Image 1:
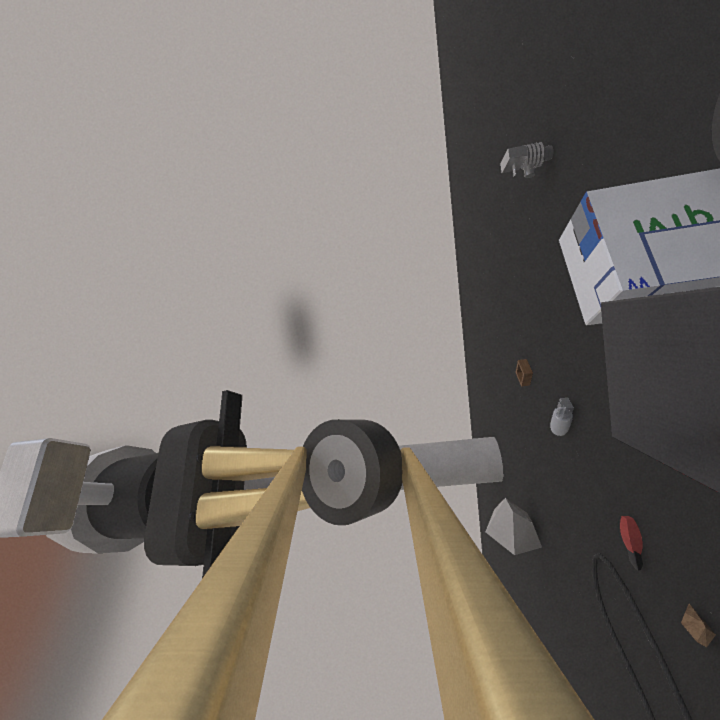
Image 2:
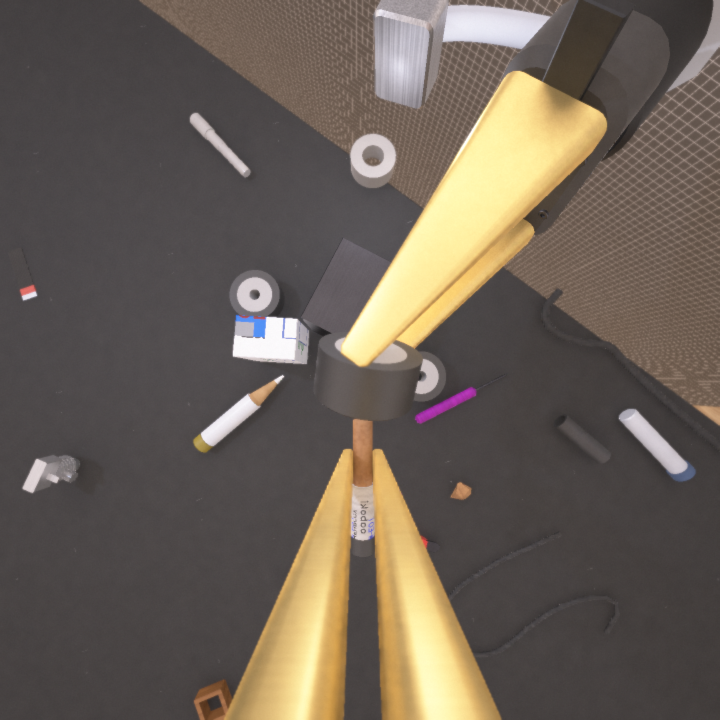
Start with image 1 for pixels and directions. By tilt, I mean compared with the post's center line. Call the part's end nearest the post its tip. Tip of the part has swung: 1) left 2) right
2

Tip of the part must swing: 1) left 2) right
1

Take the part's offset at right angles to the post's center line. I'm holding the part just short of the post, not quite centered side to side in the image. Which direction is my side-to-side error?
Leftward.

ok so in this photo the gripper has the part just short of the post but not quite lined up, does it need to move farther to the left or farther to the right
farther to the right

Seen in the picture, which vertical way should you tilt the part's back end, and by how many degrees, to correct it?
Up, 10°

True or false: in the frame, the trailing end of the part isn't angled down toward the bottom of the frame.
False

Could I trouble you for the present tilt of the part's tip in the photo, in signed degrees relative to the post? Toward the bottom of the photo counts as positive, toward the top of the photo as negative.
-10°
